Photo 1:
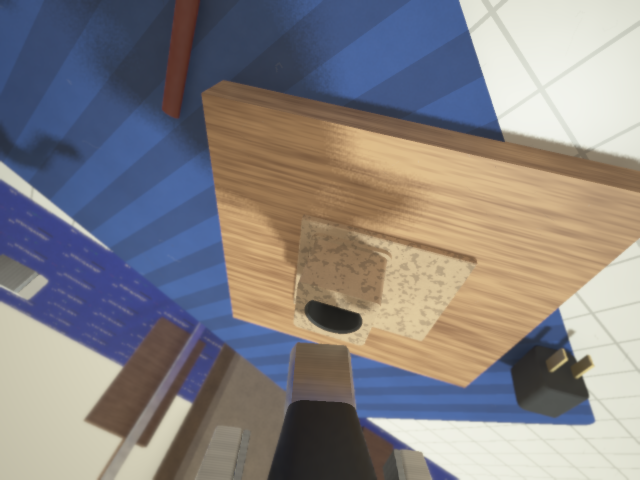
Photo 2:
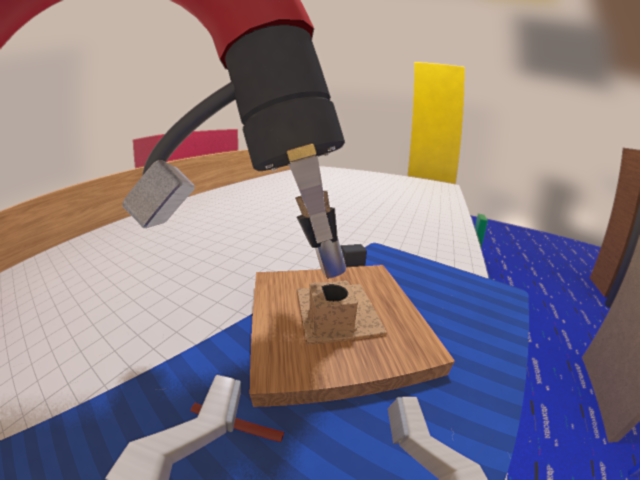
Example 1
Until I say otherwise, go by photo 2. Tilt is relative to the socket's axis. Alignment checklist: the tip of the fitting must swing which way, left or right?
left
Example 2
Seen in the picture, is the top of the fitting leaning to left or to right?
left
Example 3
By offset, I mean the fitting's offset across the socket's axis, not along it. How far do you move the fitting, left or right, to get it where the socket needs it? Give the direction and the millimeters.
1 mm right
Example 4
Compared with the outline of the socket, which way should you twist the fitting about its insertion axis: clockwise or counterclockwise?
Twist it clockwise.
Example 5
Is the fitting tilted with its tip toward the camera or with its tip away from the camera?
It's tilted 9° with its tip toward the camera.
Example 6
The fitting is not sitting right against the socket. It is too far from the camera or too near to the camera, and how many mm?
Too near to the camera, by 1 mm.
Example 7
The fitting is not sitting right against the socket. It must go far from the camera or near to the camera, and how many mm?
Far from the camera, by 1 mm.
